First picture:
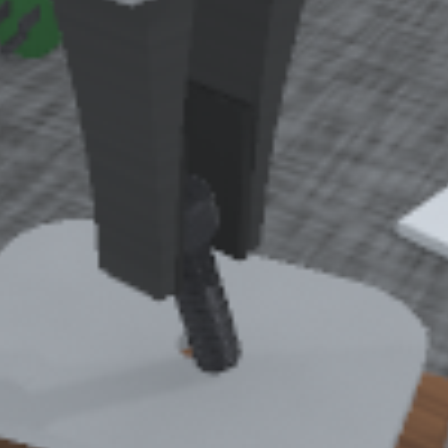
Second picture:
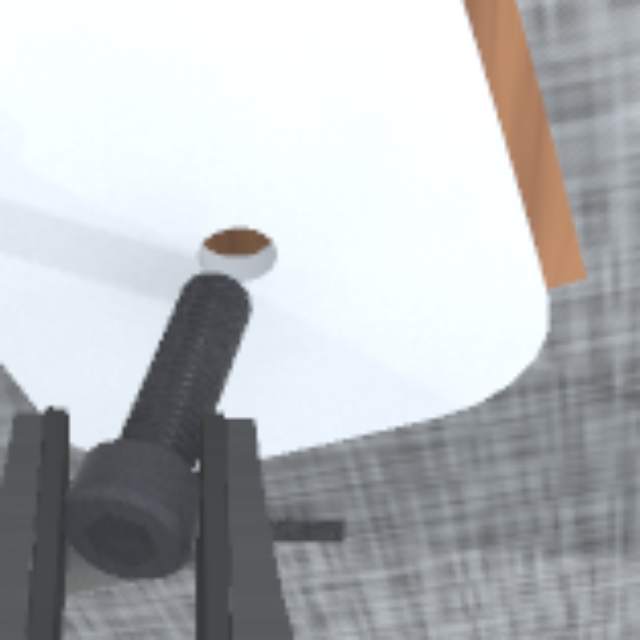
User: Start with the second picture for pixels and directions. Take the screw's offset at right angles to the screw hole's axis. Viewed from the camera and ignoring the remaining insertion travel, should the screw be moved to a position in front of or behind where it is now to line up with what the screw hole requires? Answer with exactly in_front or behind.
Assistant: in_front

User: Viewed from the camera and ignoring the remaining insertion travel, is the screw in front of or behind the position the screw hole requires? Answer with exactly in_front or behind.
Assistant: behind

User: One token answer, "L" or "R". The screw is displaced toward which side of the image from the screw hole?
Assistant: L

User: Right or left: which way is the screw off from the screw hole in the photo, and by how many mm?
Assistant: Left, 2.2 mm

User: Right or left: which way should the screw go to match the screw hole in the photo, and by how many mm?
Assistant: Right, 2.2 mm

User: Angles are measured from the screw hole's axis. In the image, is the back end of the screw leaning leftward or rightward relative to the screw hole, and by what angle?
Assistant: Leftward, 15.1°

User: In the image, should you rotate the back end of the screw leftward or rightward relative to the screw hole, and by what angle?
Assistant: Rightward, 15.1°

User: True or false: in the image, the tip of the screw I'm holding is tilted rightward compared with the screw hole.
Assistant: True

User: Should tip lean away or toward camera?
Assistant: toward

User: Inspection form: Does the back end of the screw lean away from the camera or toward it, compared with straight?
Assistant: The back end leans 9.7° toward the camera.
